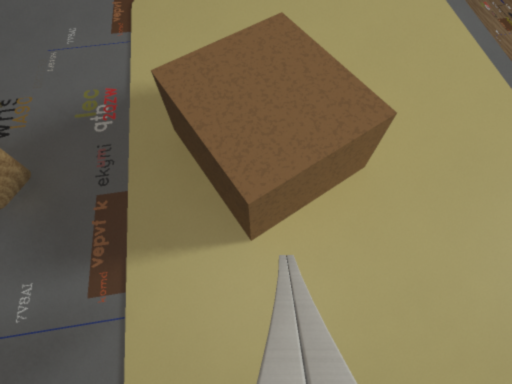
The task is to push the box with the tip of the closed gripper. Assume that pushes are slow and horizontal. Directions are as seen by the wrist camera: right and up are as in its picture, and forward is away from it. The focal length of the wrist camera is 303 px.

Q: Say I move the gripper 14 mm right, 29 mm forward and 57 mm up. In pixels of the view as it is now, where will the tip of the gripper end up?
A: (310, 120)

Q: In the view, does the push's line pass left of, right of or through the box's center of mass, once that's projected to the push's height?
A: Right of it

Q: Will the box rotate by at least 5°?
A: Yes
